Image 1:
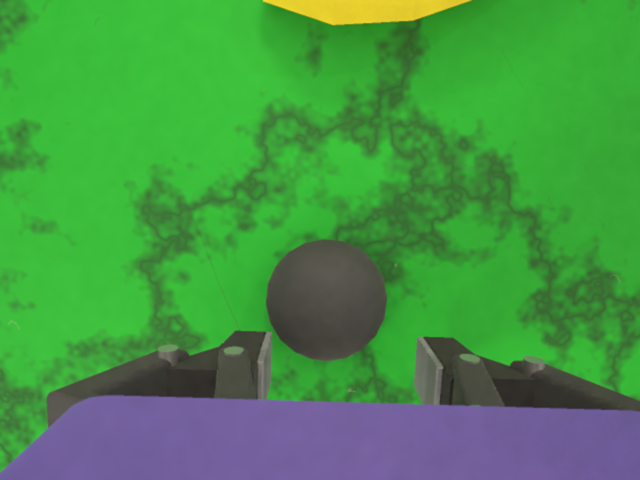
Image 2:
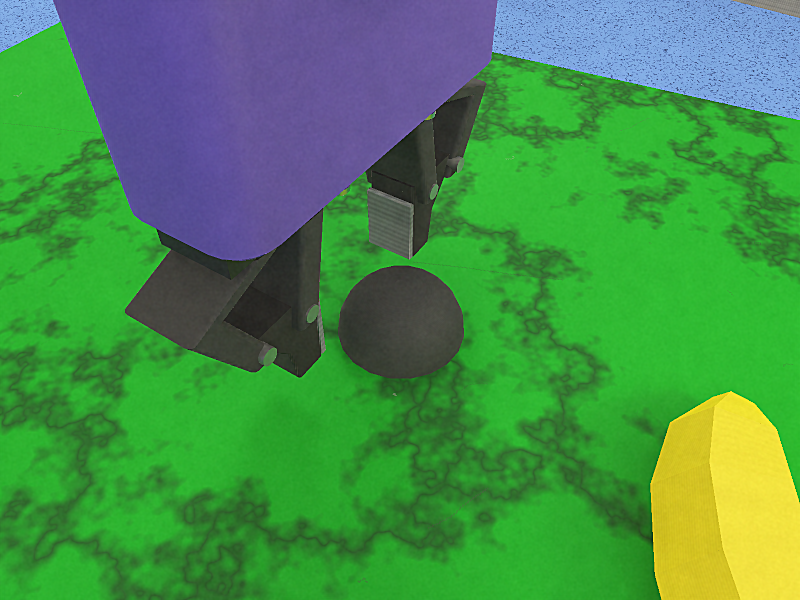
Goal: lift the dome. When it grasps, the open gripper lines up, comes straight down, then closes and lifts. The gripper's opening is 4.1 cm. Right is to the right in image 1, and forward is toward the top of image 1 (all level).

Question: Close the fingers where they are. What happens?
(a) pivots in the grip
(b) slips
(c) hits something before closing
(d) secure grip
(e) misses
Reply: b
